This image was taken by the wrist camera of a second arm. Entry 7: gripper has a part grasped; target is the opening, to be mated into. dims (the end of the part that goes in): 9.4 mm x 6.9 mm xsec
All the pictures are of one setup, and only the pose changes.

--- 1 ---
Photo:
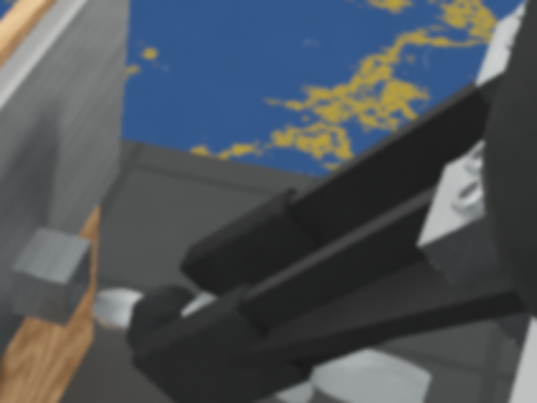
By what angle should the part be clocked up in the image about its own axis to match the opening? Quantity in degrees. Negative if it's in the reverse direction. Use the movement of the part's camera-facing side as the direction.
-24
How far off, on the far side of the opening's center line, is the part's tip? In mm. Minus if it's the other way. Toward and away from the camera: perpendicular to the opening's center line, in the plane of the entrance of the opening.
2.6
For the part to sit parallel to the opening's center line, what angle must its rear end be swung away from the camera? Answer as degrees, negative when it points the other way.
2
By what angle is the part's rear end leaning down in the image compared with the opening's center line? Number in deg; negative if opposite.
0
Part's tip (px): (97, 303)
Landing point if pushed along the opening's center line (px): (78, 298)
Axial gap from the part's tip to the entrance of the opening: 4.1 mm

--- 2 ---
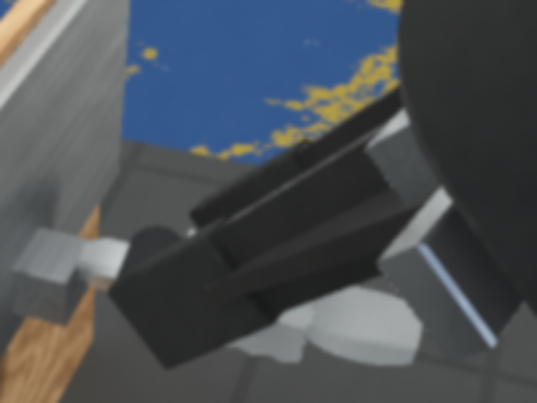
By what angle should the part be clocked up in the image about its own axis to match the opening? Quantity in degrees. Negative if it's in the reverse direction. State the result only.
12
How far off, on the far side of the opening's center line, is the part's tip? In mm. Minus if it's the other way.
-3.8
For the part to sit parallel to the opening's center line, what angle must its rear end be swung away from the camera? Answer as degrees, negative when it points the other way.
-2
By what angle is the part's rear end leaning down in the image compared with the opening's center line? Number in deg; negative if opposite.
-1
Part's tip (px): (82, 258)
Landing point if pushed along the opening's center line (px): (80, 257)
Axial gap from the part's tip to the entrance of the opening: 0.3 mm

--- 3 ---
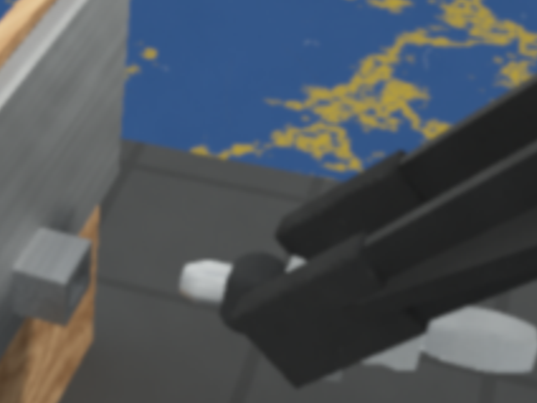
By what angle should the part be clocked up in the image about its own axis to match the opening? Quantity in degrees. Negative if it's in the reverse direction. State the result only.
-18
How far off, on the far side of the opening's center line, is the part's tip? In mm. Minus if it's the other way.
2.2
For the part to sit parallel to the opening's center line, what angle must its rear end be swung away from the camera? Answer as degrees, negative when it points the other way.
-3
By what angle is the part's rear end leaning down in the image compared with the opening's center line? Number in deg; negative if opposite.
-3
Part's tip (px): (183, 278)
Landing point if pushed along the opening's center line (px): (89, 254)
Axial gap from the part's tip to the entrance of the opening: 19.2 mm

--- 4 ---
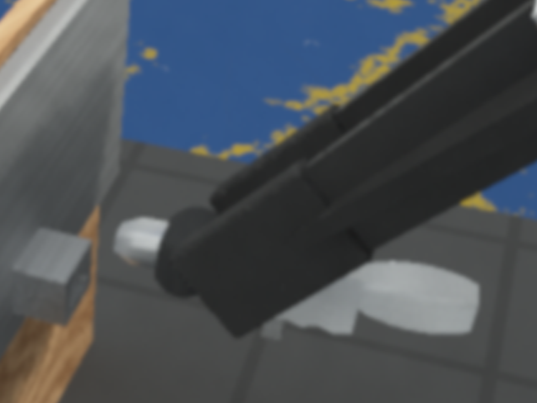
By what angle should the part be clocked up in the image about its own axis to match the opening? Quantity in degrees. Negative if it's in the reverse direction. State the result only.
-10
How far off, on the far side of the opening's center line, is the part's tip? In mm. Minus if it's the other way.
-9.0
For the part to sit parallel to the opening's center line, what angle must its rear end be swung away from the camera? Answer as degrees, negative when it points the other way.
-3
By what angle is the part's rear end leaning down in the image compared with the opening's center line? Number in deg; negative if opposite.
-3
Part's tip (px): (119, 237)
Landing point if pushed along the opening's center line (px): (81, 227)
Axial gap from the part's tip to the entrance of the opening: 7.5 mm

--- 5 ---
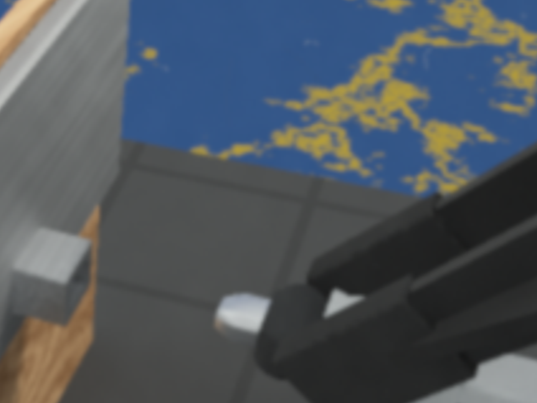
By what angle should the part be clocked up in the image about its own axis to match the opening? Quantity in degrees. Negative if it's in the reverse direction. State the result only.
0
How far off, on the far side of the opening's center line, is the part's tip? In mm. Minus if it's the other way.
1.5
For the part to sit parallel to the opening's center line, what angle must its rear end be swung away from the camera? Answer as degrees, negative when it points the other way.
0
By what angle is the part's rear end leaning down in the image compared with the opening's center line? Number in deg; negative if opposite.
0
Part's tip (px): (219, 312)
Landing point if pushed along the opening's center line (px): (82, 276)
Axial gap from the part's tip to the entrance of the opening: 27.8 mm
